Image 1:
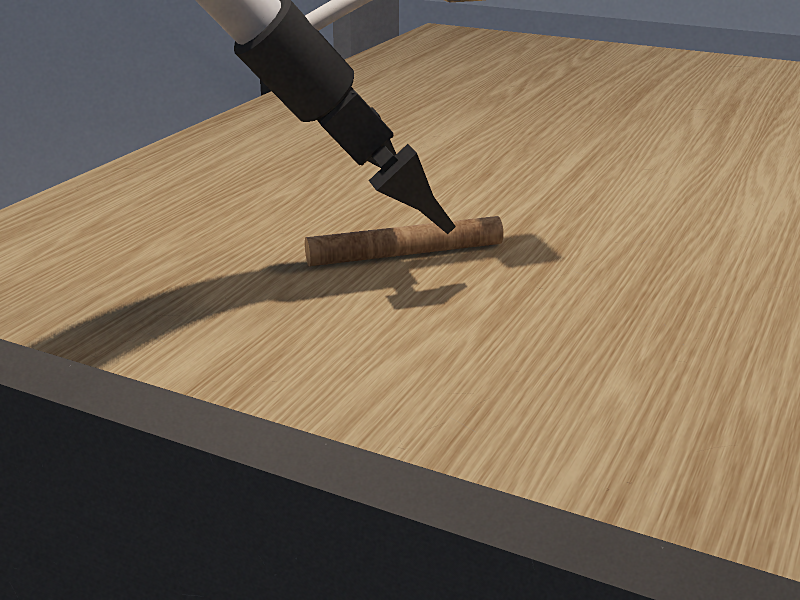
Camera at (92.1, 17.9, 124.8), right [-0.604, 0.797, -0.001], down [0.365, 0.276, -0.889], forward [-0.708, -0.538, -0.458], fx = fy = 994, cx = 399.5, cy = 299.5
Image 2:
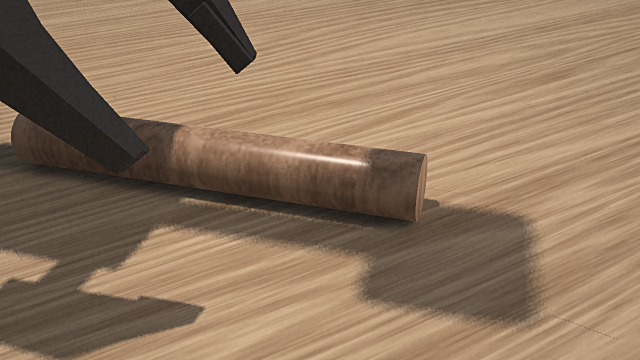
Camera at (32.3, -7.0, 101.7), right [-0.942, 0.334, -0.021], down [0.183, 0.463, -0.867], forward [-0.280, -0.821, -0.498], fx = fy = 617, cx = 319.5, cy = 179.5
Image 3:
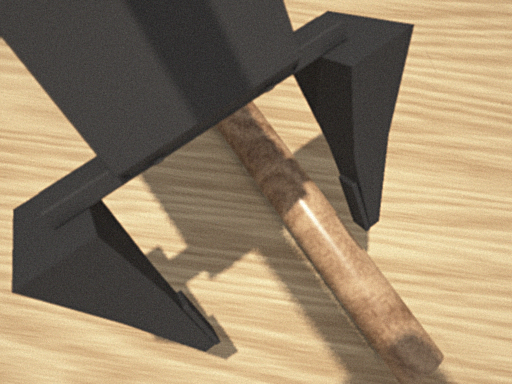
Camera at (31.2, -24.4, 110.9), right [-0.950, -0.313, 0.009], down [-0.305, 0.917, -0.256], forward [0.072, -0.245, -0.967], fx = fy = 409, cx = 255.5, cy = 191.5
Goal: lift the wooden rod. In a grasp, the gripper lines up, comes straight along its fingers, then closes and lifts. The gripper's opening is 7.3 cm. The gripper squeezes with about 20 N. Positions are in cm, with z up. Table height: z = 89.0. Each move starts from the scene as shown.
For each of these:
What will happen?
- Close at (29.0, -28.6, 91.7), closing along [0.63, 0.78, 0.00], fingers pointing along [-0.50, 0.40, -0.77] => It slips out as the fingers close.
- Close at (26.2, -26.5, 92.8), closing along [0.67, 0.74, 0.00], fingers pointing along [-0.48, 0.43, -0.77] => The fingers miss it, and close on air.
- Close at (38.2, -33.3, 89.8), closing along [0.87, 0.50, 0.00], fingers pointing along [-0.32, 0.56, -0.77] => A finger catches its edge, and pushes it aside.
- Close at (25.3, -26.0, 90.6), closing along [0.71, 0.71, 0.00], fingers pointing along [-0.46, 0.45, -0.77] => It's held firmly, and lifts cleanly.
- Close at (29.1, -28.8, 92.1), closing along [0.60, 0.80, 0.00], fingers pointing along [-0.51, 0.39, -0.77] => The fingers miss it, and close on air.
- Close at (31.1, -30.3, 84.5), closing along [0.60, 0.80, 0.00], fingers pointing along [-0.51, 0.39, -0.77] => A finger hits the table on the way in.
